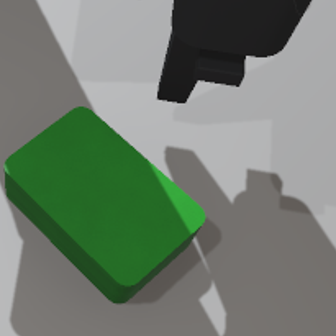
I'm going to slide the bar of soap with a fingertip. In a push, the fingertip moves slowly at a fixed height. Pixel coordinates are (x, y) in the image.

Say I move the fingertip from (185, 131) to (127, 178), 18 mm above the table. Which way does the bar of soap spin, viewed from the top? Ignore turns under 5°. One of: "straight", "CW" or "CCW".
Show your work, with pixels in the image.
In the image, it goes mostly left.
The center of mass is at (99, 202). Projected to the push's height, it's at (101, 196).
The push's line passes through the center of mass.
Pushing left, through the center of mass, slides it with almost no turn.
Answer: straight
